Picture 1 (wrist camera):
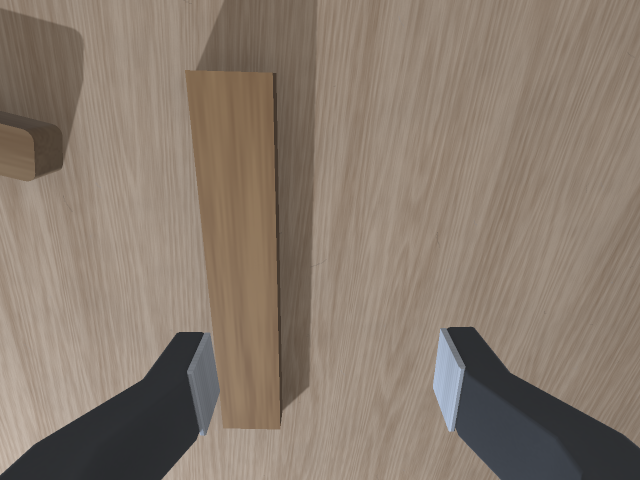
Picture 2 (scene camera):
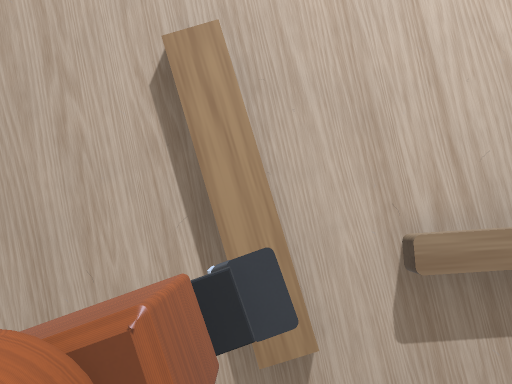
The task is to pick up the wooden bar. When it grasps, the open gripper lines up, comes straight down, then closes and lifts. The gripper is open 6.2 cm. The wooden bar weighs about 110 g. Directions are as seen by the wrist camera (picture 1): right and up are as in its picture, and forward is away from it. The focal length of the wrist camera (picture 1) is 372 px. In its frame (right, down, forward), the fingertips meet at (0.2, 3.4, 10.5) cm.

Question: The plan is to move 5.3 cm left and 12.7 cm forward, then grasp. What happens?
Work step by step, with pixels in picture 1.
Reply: Open fingertips: (187, 295) and (286, 293)
Their height above the table: 2.3 cm
Way in: clear.
Between the pads: nothing. They close 0.5 cm short of it.
Answer: The fingers miss it, and close on air.
